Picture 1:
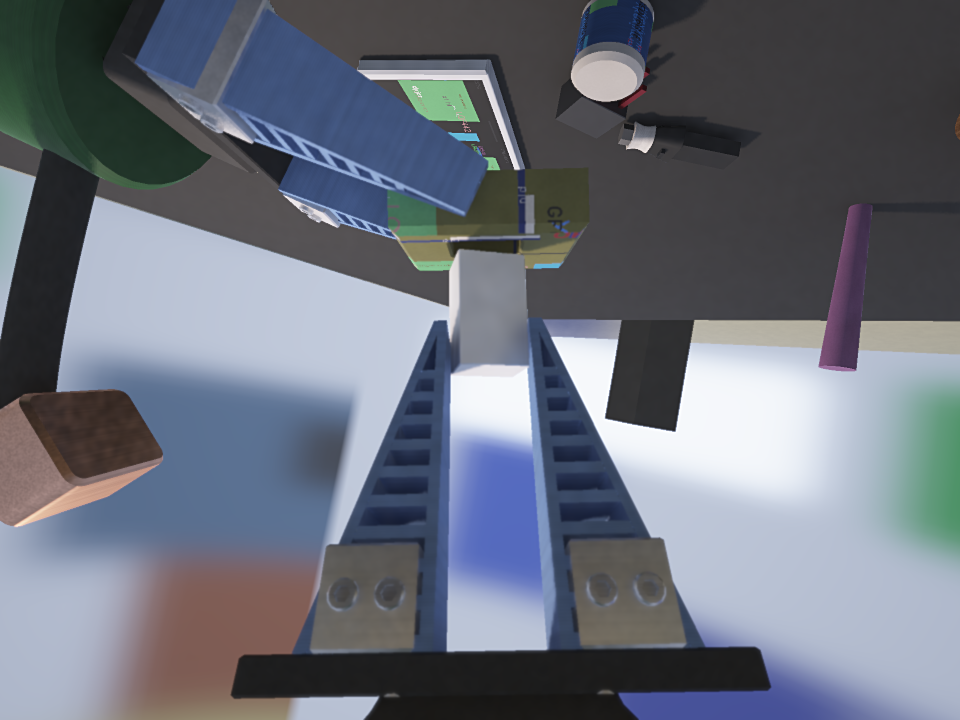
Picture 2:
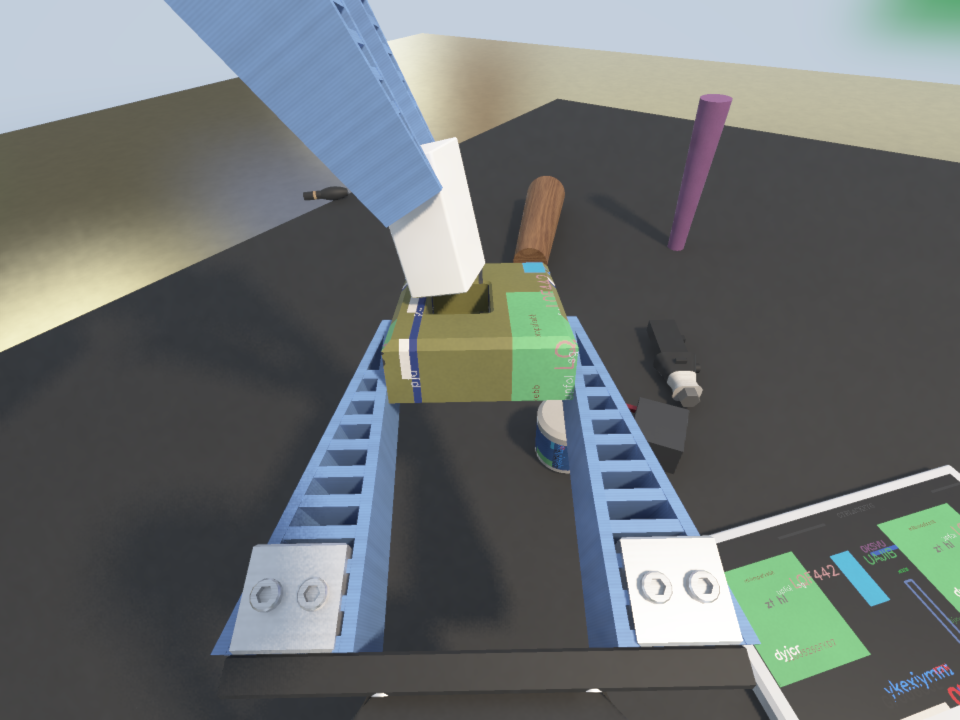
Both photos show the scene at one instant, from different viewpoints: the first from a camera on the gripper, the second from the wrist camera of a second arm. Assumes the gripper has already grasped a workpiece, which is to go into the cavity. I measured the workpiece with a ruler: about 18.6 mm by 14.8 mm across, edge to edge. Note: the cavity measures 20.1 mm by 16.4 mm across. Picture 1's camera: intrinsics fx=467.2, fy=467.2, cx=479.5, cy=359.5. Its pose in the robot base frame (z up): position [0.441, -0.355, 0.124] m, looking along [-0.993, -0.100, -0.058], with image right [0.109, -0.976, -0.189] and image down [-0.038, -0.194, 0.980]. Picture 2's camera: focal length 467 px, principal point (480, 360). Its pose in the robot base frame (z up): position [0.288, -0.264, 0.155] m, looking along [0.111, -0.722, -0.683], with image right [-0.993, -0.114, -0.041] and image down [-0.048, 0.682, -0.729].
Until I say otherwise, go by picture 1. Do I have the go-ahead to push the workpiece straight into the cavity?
Not yet. Swing the workpiece's back end 12° farther from the camera, pivoting on its tip. Roll it 15° counterclockwise, as seen from its back end. Move the workpiece 2.1 mm farther from the camera. Then slide it straight in.
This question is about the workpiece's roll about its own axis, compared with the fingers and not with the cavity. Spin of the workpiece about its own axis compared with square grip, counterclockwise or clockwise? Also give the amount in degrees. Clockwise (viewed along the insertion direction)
clockwise, 15°
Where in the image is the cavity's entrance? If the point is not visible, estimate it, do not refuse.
(485, 249)
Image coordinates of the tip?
(485, 263)
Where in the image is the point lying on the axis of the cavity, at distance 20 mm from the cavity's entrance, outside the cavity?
(486, 318)
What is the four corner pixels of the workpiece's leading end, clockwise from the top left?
(458, 248), (525, 254), (509, 276), (448, 271)
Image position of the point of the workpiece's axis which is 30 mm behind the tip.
(488, 365)
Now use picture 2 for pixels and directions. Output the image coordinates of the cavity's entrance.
(458, 296)
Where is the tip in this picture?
(450, 280)
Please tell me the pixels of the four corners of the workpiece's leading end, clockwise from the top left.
(435, 269), (486, 263), (467, 293), (411, 298)
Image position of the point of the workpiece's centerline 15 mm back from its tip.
(434, 223)
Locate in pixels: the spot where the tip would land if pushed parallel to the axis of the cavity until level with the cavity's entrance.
(450, 296)
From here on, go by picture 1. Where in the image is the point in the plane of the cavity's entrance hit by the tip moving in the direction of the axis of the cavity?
(485, 247)
